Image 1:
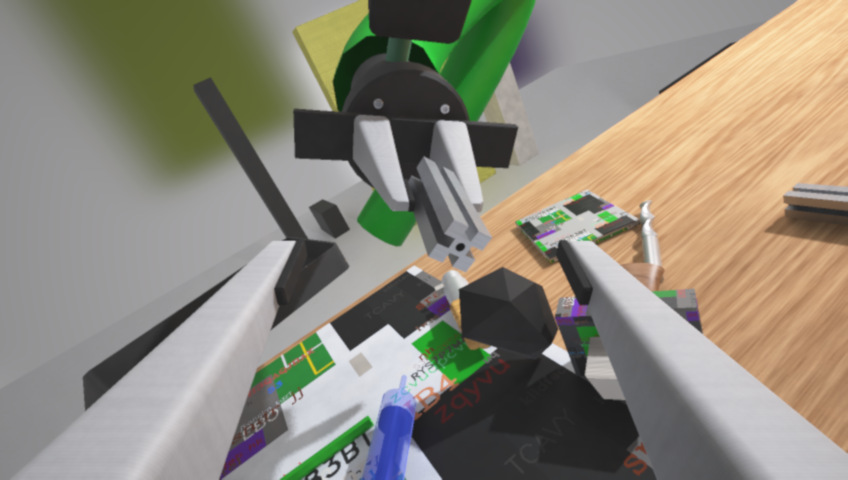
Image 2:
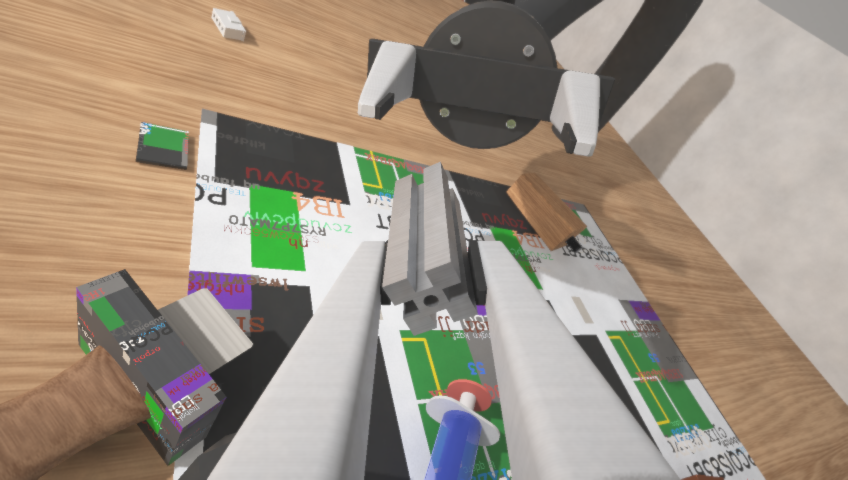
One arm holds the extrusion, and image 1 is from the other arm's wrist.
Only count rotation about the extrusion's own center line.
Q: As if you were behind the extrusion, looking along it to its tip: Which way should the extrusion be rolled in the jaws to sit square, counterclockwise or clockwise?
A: clockwise
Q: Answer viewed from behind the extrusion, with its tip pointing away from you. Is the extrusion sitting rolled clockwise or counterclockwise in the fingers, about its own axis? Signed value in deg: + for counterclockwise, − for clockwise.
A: 25
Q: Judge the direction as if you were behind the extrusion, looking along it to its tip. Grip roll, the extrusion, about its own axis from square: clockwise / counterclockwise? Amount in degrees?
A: counterclockwise, 25 deg
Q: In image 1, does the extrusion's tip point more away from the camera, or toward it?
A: toward
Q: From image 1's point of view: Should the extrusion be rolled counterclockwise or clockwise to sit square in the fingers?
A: counterclockwise
